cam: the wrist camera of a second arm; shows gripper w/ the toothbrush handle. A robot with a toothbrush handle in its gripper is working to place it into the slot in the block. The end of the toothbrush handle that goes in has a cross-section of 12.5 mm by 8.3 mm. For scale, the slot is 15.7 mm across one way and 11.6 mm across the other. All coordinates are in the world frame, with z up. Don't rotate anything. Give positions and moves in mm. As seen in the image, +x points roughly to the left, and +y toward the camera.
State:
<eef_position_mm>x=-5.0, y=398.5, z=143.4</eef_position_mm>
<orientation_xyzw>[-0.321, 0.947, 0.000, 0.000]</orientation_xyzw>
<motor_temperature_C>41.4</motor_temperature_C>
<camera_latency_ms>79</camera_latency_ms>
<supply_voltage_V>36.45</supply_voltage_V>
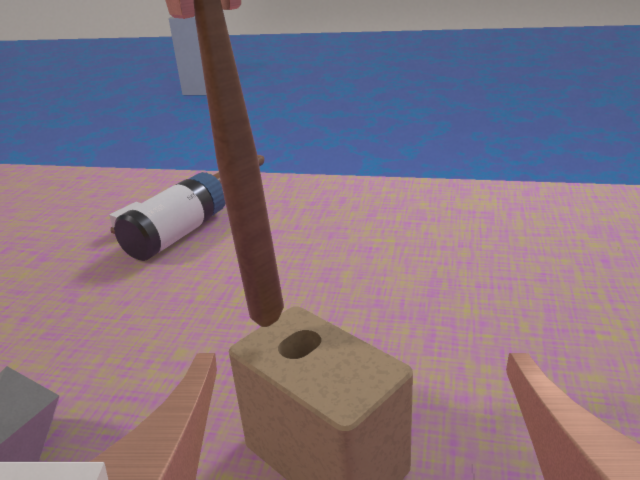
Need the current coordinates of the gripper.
x=-5.0, y=398.5, z=143.4
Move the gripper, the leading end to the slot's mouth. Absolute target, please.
x=-14.2, y=403.0, z=135.3
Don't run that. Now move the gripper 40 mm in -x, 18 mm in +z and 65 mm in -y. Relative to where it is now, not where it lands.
x=-40.0, y=-65.0, z=18.0
